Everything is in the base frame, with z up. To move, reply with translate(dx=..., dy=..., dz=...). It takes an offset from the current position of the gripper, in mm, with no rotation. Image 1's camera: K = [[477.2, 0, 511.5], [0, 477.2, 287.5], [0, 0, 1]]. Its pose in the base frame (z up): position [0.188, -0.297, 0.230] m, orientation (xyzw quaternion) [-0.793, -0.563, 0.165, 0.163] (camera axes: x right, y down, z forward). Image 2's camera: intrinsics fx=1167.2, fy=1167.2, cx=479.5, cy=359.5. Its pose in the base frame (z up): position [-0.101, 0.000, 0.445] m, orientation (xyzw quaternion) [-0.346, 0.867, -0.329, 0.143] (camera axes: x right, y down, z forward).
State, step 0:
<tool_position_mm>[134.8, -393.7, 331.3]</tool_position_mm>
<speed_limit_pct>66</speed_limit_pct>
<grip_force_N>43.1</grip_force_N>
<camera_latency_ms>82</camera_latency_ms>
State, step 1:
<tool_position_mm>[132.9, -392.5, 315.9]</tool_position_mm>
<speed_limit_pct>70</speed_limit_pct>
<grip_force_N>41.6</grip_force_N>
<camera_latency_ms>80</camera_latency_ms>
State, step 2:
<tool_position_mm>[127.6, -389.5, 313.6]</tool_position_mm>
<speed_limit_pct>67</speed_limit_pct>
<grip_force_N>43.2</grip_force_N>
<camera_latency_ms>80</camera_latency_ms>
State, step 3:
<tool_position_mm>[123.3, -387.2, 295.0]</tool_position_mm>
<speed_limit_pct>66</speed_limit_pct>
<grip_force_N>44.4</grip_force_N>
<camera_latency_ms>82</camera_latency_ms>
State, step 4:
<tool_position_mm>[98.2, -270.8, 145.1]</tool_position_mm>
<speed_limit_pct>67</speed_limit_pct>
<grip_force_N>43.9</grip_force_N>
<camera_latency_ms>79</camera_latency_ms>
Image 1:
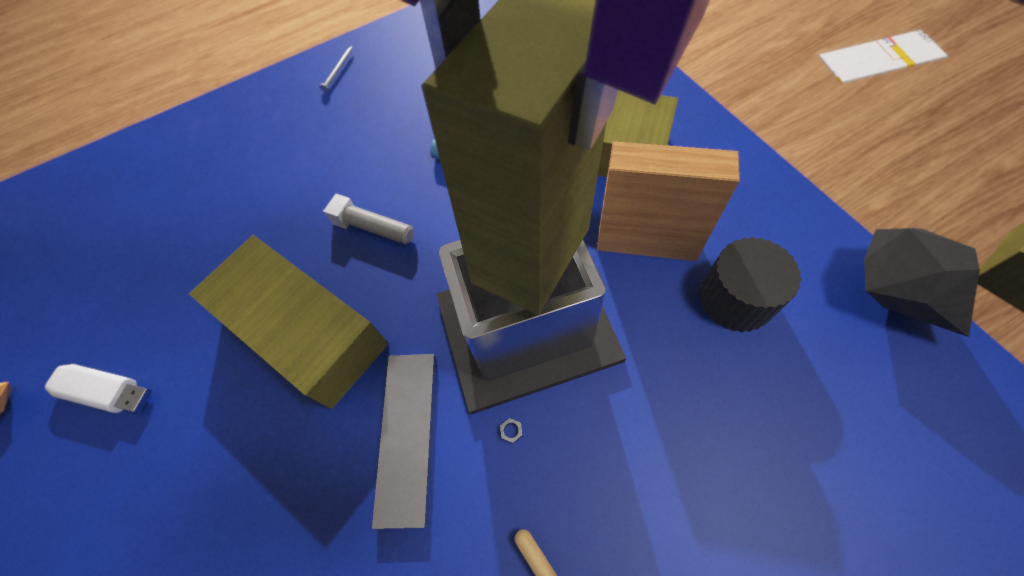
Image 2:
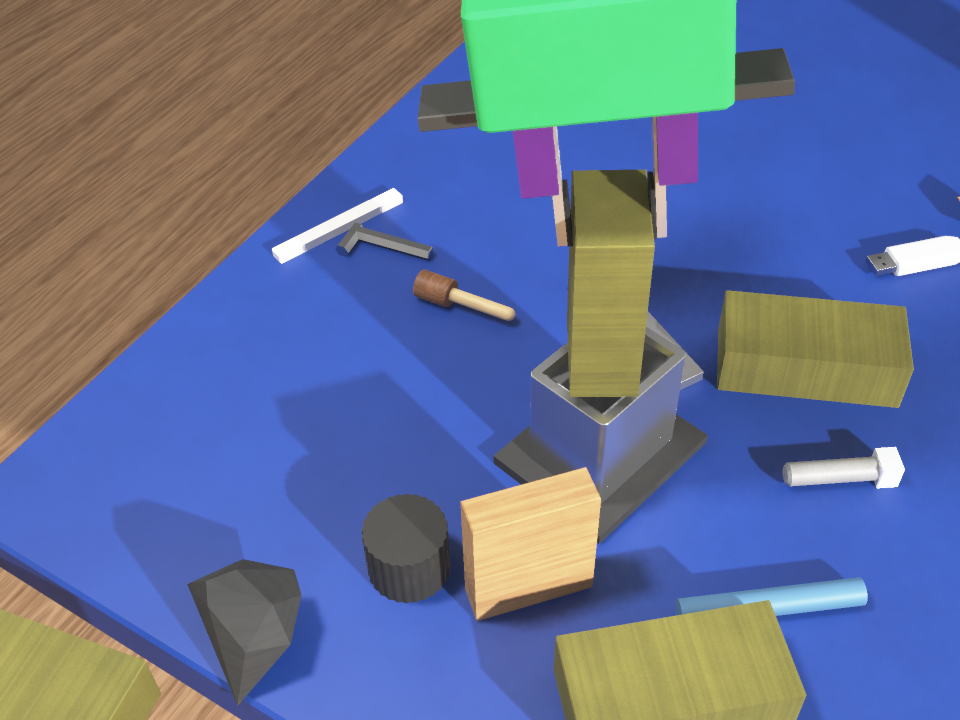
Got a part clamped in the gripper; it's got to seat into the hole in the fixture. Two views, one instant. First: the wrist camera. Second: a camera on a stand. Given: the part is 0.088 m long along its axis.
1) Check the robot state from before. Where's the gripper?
[98.2, -270.8, 145.1]
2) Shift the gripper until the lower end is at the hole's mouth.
translate(dx=-0.2, dy=-5.4, dz=-7.0)
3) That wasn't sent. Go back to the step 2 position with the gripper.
translate(dx=29.4, dy=-118.7, dz=168.5)
